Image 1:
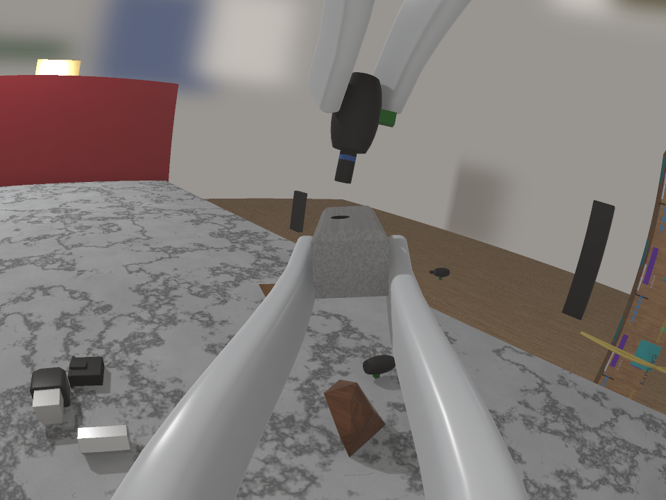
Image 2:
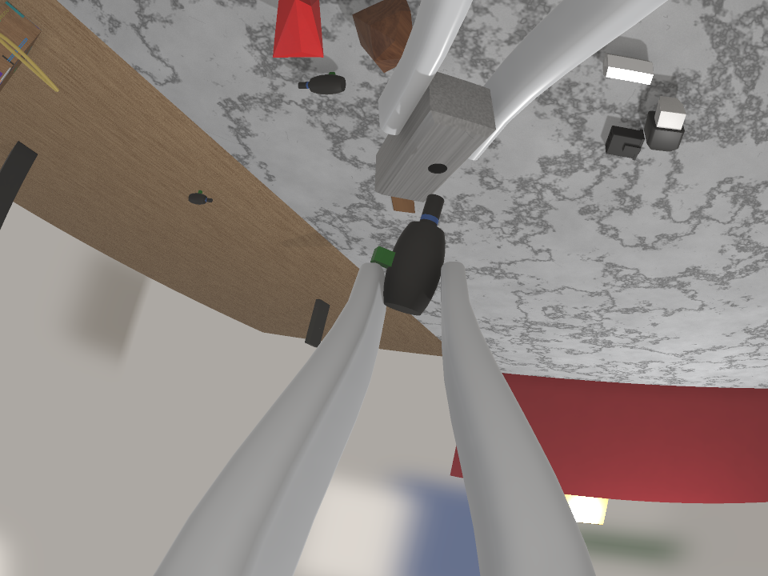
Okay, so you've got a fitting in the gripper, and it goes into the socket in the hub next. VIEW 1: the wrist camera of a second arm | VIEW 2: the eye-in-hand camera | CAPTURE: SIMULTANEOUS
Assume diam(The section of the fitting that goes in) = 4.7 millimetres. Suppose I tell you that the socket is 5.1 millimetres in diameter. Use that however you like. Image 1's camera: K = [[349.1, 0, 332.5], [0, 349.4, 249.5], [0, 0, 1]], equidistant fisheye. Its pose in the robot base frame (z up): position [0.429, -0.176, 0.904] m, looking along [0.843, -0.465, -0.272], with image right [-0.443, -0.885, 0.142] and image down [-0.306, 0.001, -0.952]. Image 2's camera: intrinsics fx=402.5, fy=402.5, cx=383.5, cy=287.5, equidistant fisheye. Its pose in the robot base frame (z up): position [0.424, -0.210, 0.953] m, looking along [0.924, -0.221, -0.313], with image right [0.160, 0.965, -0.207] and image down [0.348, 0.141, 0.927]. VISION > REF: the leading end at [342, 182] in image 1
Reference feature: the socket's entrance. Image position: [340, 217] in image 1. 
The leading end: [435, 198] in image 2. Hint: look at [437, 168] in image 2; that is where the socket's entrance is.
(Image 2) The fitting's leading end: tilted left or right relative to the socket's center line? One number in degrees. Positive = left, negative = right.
-16
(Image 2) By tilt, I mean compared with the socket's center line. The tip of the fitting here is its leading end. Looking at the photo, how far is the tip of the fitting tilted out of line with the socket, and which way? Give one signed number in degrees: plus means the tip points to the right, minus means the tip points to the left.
16°
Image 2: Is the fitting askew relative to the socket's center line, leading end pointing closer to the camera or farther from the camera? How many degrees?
Closer, 1°
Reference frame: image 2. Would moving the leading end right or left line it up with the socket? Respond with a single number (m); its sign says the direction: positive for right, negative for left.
0.0007
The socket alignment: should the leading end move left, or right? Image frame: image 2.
Right
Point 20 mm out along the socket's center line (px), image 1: [336, 146]
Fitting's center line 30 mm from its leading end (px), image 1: [362, 82]
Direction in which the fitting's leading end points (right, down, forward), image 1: [-0.20, 0.97, 0.13]
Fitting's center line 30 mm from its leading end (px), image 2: [403, 305]
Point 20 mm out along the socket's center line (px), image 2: [439, 234]
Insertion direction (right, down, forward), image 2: [0.03, -0.97, 0.26]
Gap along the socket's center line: 0.0100 m
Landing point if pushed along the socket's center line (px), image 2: [434, 166]
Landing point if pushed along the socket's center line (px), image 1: [344, 217]
